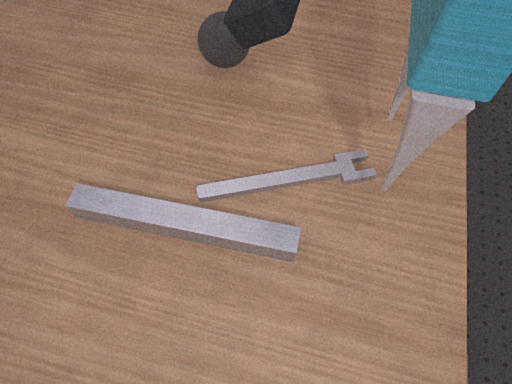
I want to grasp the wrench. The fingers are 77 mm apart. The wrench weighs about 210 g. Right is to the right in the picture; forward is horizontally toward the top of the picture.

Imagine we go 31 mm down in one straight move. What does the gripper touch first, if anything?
Nothing
